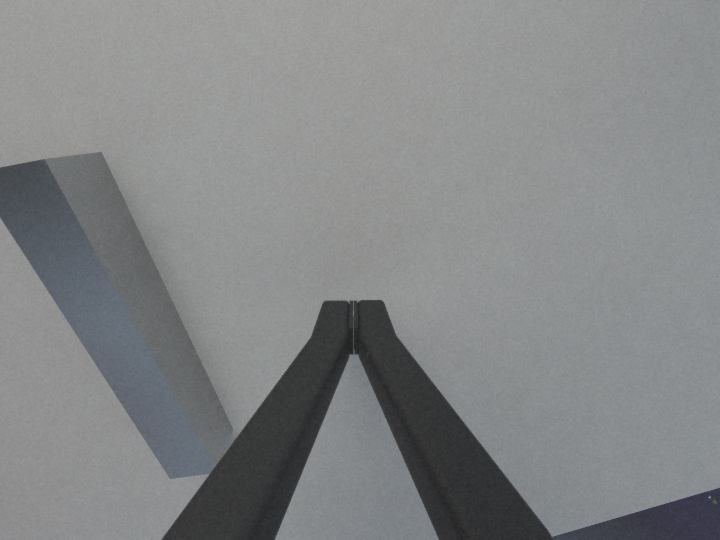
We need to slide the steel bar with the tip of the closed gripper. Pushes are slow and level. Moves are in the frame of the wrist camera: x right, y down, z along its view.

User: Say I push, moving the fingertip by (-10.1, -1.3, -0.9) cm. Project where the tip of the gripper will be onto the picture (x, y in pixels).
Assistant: (47, 277)

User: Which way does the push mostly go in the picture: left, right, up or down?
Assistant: left

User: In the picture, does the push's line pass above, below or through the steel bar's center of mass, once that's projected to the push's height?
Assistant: Above it

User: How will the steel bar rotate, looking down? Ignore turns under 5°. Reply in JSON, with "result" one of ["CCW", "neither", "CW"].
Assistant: {"result": "CCW"}
